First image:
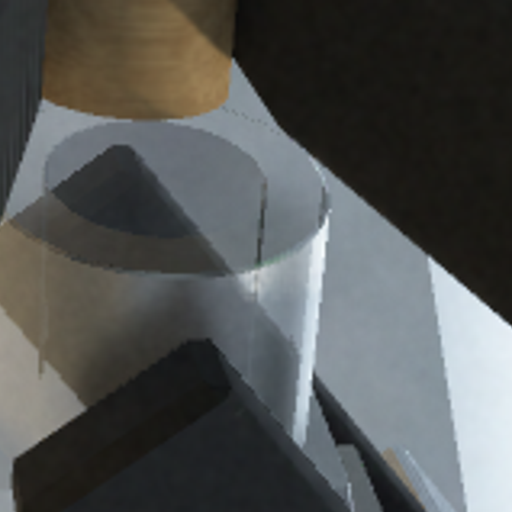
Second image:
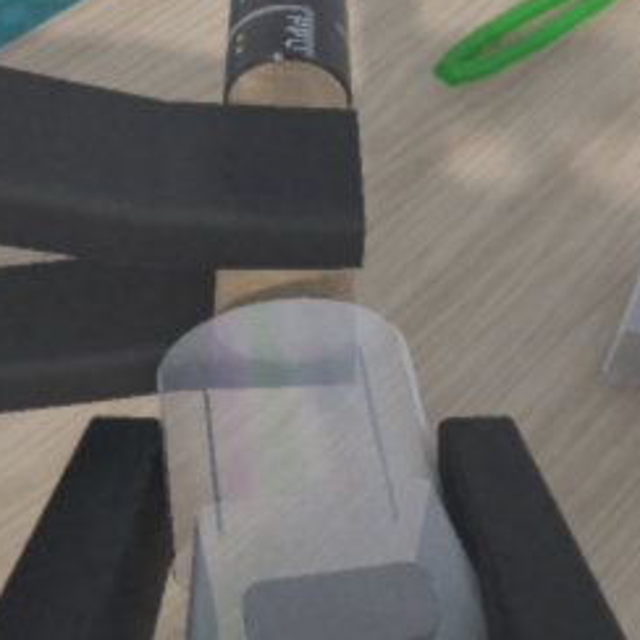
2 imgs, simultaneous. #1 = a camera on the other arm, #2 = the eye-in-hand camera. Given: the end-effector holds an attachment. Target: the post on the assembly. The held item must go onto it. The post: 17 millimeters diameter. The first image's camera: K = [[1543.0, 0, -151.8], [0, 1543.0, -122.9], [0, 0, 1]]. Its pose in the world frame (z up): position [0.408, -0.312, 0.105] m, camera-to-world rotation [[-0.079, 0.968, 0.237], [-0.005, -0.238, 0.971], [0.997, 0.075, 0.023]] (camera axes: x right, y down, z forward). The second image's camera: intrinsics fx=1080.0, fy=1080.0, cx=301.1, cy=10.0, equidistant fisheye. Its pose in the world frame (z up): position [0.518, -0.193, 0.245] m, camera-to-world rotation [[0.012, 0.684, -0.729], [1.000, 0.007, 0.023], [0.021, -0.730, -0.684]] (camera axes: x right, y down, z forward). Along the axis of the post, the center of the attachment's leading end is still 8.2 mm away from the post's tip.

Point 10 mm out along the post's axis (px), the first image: (115, 193)
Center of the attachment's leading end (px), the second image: (283, 372)
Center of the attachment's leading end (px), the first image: (153, 175)
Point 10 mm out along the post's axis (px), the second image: (283, 399)

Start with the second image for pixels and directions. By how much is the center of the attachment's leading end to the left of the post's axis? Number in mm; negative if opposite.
0
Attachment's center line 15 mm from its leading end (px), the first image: (145, 323)
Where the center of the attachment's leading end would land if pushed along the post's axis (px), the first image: (161, 82)

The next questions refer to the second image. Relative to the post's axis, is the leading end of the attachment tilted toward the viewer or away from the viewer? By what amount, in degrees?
Away, 3°

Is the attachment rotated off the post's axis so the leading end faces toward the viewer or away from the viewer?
Away
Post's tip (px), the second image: (284, 327)

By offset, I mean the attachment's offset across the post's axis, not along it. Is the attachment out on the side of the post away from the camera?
No
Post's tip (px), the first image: (123, 81)

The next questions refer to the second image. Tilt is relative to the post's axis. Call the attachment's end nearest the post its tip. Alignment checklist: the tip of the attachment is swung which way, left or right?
left
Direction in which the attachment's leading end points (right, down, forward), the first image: [-0.02, -0.93, -0.36]
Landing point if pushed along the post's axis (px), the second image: (284, 312)
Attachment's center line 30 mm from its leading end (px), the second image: (322, 617)
